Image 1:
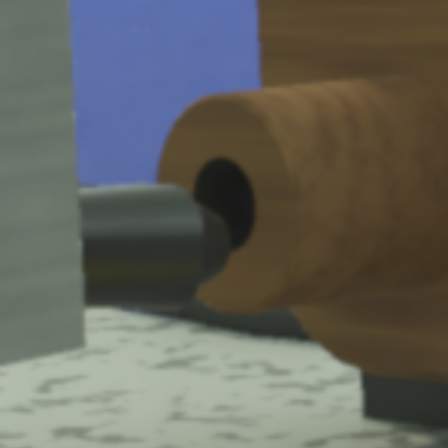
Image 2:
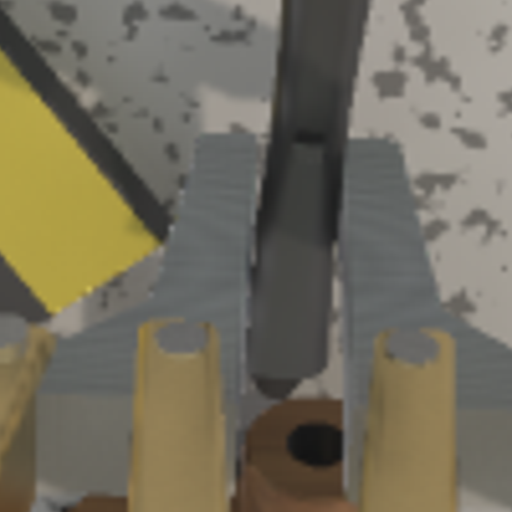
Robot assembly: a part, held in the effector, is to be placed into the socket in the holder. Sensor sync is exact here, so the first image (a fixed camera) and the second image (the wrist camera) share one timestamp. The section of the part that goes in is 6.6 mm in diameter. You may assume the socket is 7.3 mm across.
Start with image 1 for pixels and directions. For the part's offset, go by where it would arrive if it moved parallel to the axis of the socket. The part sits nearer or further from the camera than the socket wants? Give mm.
Nearer, 5.0 mm.

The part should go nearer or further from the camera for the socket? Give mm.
Further, 5.0 mm.

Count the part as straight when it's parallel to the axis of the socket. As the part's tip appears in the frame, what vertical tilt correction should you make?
Tip tilted up

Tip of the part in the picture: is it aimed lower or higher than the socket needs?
lower

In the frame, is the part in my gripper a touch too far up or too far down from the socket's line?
down
